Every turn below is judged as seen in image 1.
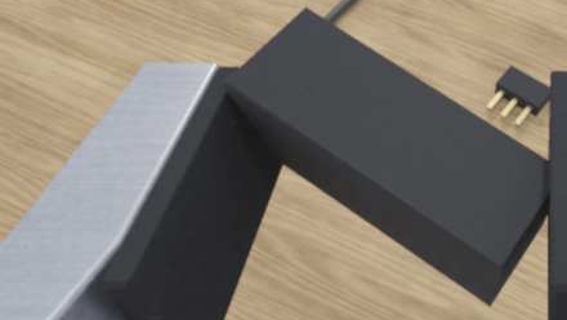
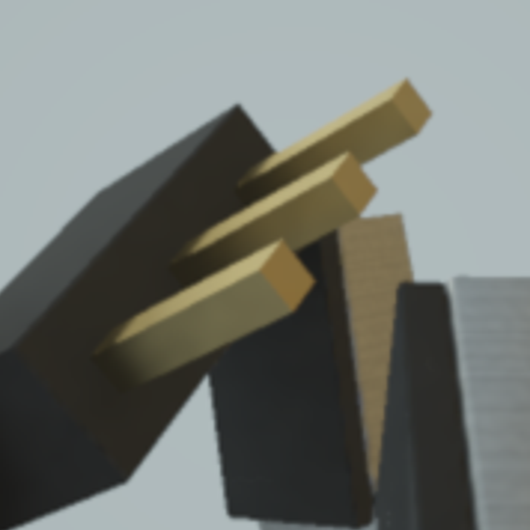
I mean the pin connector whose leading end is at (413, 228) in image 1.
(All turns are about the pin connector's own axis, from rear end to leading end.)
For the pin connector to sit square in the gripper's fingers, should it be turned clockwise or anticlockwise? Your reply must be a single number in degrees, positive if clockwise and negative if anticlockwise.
-31

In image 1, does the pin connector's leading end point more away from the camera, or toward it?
away
